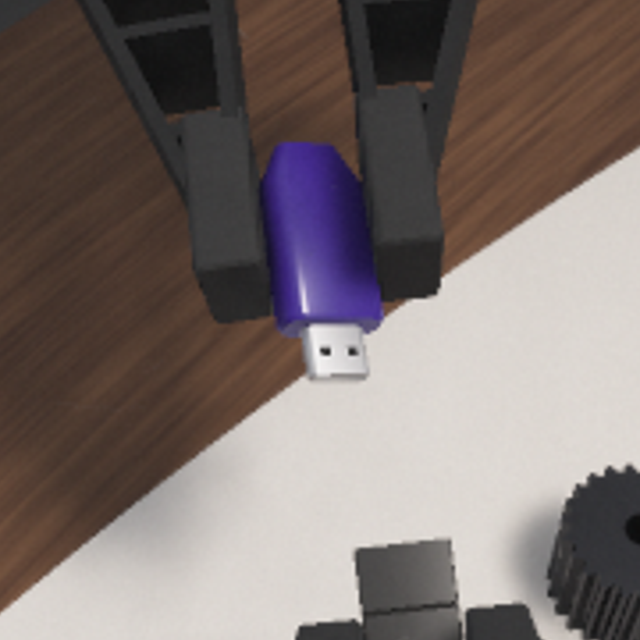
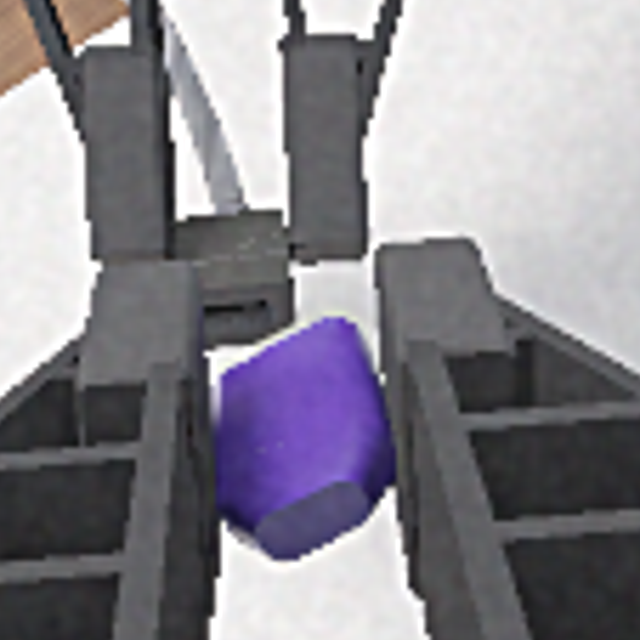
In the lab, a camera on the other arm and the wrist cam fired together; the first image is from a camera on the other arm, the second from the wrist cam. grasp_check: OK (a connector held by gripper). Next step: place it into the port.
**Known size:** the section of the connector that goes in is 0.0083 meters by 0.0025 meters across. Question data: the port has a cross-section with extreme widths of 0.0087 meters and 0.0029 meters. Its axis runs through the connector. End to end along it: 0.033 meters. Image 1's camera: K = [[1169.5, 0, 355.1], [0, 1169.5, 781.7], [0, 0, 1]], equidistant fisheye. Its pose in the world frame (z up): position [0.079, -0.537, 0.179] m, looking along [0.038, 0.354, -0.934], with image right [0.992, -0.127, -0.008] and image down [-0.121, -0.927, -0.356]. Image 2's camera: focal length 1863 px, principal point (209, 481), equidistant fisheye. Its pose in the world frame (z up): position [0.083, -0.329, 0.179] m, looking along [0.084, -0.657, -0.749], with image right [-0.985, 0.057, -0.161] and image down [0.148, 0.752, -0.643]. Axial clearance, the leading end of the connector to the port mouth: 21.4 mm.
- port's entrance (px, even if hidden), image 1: (401, 547)
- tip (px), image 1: (339, 379)
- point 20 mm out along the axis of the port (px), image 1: (382, 397)
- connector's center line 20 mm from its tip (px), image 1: (317, 237)
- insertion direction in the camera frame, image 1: [0.12, 0.99, 0.03]
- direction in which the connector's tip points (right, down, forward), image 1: [0.14, 0.99, 0.04]
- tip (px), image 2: (287, 343)
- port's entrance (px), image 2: (233, 317)
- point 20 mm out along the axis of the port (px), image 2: (234, 401)
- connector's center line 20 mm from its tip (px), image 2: (301, 441)
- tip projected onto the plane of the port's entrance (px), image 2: (281, 258)
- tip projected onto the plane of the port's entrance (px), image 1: (360, 544)
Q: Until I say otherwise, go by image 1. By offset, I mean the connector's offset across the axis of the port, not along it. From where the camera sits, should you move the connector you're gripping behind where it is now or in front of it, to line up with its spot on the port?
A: Behind
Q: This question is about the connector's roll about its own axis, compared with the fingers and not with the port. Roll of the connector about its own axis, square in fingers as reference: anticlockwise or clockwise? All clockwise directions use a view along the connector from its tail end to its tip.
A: anticlockwise
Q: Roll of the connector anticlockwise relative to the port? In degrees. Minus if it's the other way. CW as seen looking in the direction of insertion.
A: 23.0
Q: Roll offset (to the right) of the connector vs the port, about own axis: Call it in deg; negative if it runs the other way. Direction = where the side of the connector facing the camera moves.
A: 23.0
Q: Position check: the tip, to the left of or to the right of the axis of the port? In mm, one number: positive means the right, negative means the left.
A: -5.1
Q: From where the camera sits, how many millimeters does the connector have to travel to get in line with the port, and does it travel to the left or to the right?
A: 5.1 mm, to the right
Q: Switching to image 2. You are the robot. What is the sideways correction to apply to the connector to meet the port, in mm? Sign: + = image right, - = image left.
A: -4.8 mm
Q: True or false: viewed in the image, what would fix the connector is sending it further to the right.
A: False
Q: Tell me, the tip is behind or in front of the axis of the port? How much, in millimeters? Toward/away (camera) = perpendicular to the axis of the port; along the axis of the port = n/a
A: 5.9 mm in front
